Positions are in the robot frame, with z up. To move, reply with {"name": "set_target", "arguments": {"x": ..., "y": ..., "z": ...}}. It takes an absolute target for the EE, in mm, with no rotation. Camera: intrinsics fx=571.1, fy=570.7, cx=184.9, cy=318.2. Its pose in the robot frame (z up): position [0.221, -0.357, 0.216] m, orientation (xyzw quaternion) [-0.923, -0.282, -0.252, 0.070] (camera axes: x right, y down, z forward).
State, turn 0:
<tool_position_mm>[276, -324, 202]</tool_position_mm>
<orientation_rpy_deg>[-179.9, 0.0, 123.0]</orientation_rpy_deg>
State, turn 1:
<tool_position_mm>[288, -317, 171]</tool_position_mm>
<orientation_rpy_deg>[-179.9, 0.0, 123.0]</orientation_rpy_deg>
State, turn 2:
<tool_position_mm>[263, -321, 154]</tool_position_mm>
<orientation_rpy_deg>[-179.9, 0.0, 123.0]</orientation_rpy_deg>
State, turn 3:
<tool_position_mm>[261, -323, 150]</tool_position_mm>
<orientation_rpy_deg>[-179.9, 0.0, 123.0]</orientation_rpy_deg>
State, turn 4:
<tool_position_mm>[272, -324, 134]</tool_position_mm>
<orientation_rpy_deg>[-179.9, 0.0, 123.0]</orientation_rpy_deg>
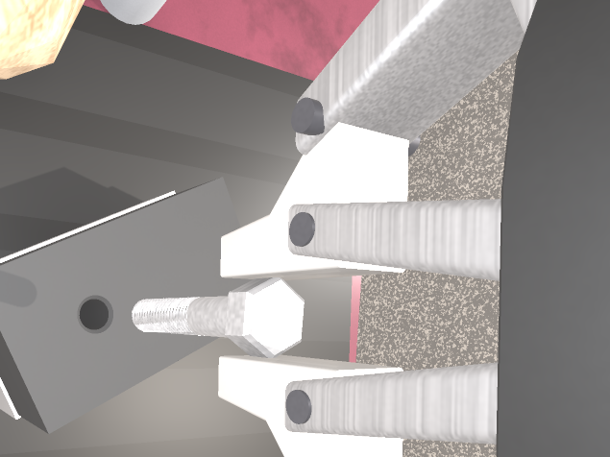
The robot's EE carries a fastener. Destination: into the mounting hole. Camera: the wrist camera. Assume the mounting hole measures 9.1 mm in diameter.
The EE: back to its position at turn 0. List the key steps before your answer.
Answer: Now at [272, -324, 134]
Move by [4, 0, 68]
x: 272 + 4 = 276
y: -324 + 0 = -324
z: 134 + 68 = 202
Answer: {"name": "set_target", "arguments": {"x": 276, "y": -324, "z": 202}}
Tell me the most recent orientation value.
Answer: [-179.9, 0.0, 123.0]
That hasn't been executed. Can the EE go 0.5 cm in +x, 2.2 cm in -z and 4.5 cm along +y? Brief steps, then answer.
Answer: Now at [272, -324, 134]
Move by [5, 45, -22]
x: 272 + 5 = 277
y: -324 + 45 = -279
z: 134 - 22 = 112
Answer: {"name": "set_target", "arguments": {"x": 277, "y": -279, "z": 112}}
